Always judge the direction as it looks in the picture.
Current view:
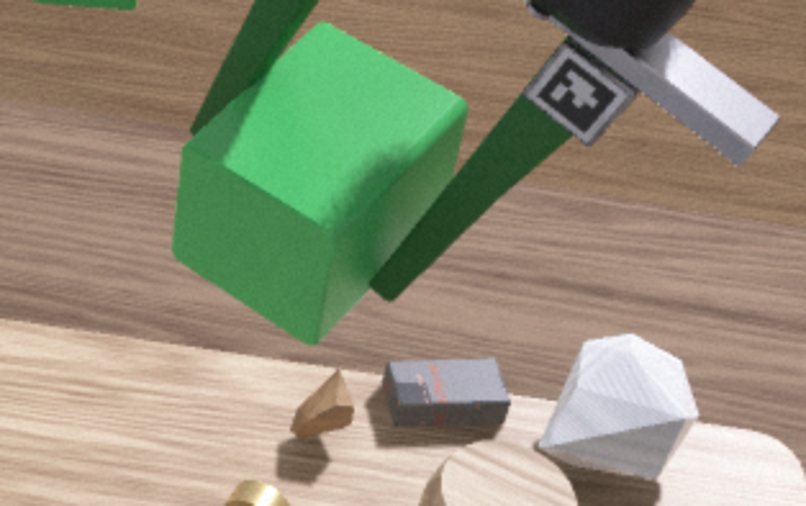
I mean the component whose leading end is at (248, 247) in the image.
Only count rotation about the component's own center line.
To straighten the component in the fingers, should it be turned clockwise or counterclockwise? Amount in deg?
clockwise, 15 degrees
